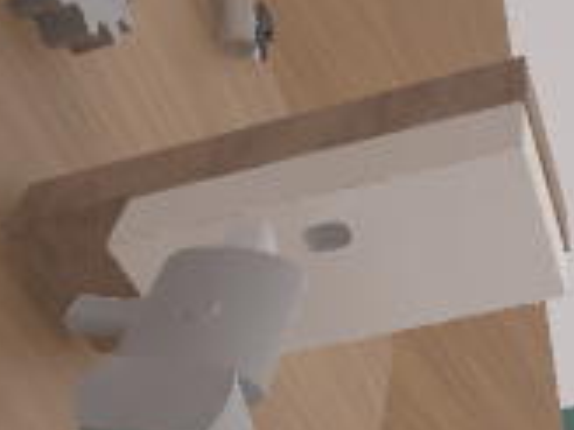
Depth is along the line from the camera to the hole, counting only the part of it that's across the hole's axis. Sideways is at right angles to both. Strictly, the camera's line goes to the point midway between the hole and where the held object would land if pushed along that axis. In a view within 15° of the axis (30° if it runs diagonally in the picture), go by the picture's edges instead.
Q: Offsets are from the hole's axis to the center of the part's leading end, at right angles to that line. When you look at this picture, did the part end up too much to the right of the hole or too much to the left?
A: left

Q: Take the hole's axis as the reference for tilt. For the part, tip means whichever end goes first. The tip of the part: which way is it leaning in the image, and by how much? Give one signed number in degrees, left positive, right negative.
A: -4°

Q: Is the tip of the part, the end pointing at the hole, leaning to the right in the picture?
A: Yes

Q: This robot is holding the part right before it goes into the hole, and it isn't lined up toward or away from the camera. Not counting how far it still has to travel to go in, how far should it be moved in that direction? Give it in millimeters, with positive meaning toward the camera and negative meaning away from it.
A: -7.3 mm

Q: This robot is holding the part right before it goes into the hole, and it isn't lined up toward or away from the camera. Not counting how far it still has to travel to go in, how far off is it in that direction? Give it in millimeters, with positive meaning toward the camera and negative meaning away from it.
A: +7.3 mm

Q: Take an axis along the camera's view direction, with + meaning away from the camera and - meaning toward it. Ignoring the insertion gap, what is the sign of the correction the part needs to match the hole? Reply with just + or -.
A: +

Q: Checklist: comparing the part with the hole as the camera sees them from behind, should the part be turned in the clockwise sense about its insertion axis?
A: No

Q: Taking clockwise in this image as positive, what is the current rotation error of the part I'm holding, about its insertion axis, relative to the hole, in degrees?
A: +15°

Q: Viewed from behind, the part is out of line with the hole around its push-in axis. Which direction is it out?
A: Clockwise

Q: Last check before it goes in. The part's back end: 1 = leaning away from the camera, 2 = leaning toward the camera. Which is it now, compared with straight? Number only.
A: 1
